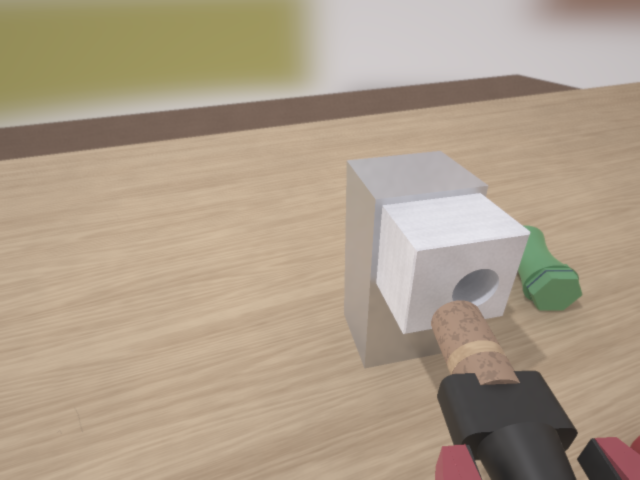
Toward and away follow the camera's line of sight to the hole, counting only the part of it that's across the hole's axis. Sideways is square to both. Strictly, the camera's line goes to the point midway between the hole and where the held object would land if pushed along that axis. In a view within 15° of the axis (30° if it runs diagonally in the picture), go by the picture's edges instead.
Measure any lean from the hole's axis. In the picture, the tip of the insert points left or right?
right
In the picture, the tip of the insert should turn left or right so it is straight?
left
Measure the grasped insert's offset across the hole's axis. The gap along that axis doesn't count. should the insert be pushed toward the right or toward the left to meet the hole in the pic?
toward the right
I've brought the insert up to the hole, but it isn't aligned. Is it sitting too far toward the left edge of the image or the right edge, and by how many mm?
The left edge, 9.4 mm
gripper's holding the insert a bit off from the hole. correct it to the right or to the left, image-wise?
to the right
